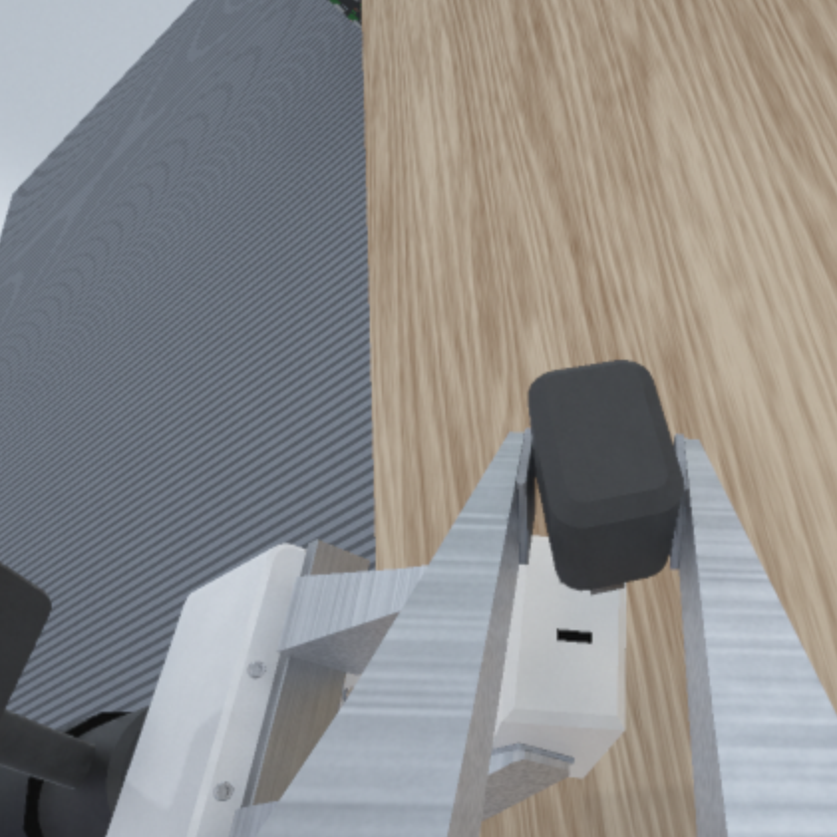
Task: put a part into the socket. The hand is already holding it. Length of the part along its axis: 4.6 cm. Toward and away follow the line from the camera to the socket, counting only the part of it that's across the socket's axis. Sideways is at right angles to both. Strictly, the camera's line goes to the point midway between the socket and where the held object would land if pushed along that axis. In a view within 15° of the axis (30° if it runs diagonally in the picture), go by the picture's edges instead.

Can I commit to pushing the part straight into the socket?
No. Tilt the part's back end 9° right and 8° away from the camera, pivoting on its tip. Twist it 14° clockwise, as seen from its back end. Then push it straight in.
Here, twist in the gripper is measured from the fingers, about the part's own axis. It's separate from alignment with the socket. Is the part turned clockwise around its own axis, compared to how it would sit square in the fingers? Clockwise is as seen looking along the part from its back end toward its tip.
No
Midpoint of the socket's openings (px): (575, 607)
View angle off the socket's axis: 25°
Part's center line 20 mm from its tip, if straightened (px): (624, 504)
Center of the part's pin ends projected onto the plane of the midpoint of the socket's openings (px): (575, 607)
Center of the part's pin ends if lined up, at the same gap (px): (599, 557)
